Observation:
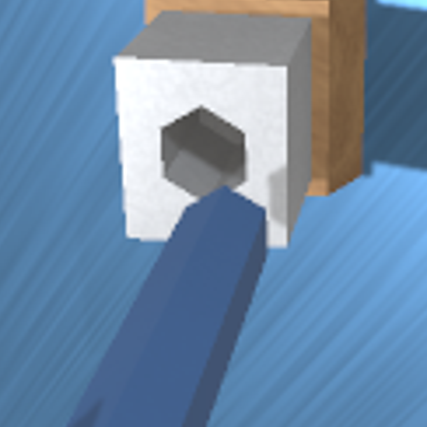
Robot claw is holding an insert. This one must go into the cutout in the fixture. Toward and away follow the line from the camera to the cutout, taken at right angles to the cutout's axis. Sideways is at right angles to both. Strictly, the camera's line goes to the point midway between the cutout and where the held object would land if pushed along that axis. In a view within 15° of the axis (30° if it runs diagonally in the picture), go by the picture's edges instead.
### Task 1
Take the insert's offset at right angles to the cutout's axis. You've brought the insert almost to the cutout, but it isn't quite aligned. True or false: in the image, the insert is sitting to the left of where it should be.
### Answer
False
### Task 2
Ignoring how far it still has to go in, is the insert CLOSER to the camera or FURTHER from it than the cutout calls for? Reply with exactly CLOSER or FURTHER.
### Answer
FURTHER
